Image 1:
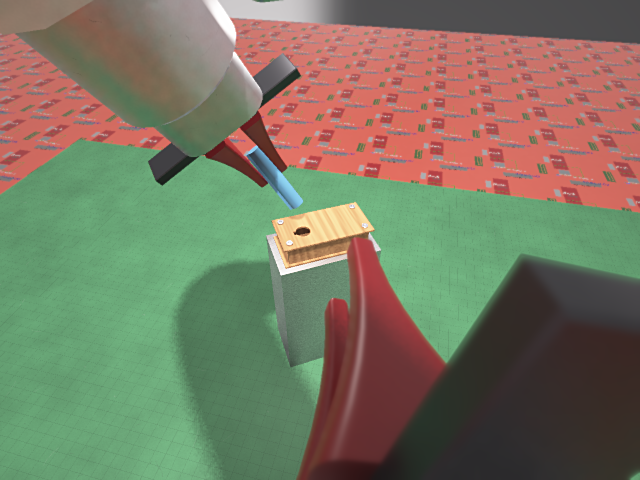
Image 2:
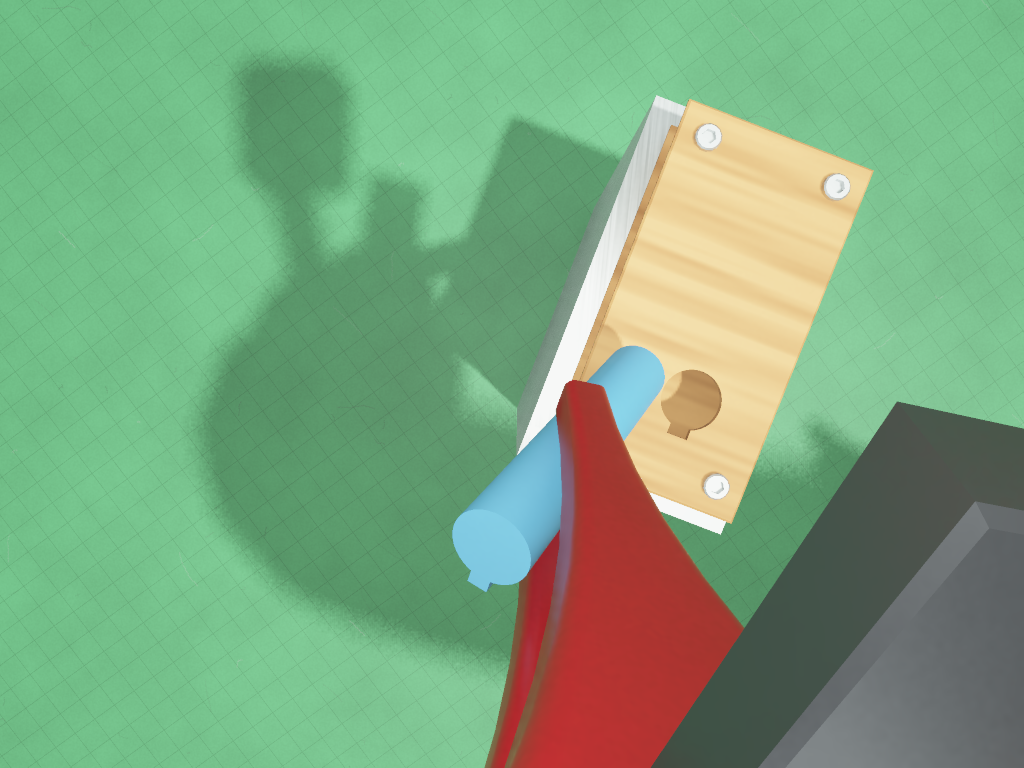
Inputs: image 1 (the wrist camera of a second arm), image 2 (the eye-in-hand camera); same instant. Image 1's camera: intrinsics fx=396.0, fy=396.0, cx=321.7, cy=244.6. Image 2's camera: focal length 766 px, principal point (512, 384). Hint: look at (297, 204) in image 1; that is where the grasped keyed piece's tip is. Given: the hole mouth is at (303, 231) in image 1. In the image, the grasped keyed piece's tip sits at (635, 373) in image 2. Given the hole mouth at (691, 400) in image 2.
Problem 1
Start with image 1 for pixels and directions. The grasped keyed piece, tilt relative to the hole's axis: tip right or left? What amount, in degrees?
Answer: right, 33°

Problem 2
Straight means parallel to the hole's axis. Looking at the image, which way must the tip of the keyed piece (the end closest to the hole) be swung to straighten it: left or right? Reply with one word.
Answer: left

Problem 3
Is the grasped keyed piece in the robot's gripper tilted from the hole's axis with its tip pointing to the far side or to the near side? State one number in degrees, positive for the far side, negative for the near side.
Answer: -10

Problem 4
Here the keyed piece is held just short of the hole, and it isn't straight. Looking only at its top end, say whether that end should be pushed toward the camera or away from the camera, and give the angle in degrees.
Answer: Toward the camera, 10°

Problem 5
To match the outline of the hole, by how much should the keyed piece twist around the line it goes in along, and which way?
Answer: Anticlockwise, 2°.

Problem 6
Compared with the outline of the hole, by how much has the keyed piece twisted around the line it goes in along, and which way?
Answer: Clockwise, 2°.

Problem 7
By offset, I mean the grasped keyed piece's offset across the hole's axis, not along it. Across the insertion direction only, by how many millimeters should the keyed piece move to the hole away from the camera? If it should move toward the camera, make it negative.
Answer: -13.2 mm

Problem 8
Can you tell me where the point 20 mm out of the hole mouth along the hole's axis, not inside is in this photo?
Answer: (302, 209)

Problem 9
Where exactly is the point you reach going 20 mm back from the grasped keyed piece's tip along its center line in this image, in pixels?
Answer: (280, 183)

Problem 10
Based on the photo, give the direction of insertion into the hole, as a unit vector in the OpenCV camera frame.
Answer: [0.00, 0.73, 0.68]

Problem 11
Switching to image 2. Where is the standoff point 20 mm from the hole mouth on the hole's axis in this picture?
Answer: (720, 408)

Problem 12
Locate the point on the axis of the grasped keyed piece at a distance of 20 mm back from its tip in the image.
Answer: (590, 427)

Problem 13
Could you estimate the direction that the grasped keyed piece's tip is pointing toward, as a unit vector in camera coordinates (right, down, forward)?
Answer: [0.45, -0.39, 0.80]

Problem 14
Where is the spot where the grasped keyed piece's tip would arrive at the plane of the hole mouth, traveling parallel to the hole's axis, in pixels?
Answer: (622, 370)

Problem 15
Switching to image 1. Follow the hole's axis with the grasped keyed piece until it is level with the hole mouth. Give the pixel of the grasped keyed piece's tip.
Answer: (298, 220)

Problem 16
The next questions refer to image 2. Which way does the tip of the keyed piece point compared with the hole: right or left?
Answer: Right

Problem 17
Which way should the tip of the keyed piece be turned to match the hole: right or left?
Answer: Left

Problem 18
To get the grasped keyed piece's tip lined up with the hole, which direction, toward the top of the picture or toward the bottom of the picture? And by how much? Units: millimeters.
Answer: down, 5.3 mm
